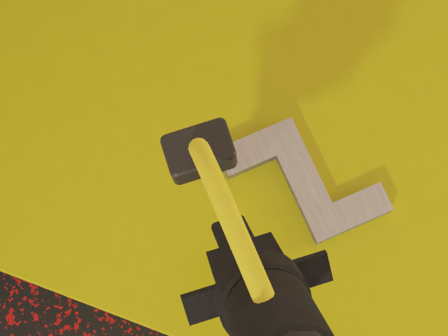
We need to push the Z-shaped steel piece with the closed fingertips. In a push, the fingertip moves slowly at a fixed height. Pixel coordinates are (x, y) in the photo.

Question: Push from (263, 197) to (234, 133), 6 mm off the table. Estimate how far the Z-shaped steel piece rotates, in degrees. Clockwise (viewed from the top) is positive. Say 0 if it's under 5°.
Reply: 16
